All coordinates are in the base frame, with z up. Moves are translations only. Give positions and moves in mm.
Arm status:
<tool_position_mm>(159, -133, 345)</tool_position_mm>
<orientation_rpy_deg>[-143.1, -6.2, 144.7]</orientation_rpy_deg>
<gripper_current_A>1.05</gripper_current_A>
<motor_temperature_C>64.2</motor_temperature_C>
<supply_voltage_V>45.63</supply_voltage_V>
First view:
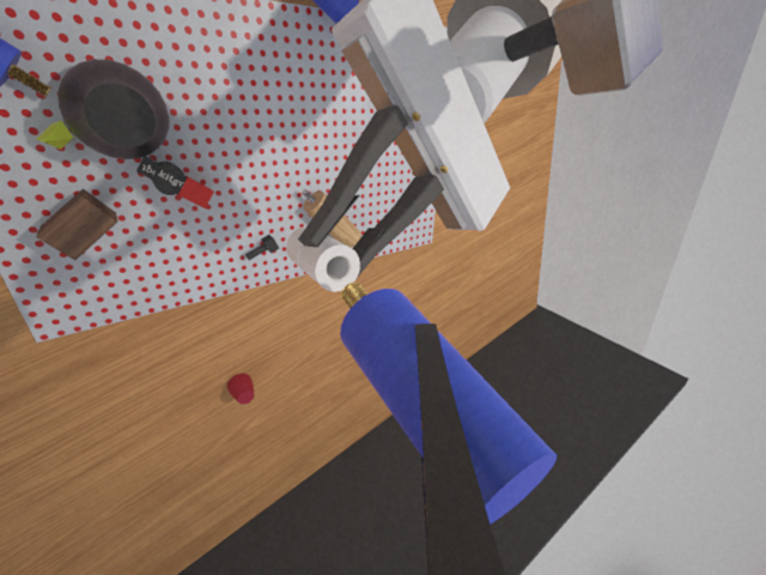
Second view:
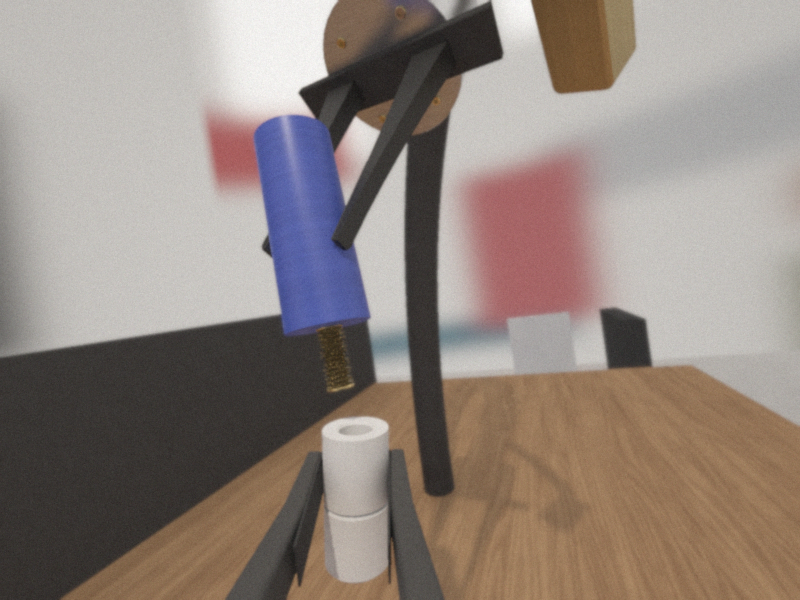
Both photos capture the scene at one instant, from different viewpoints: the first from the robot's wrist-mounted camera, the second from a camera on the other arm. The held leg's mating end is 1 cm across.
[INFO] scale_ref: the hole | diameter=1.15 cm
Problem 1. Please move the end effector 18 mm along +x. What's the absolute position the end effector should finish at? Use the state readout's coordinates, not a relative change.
(177, -133, 345)
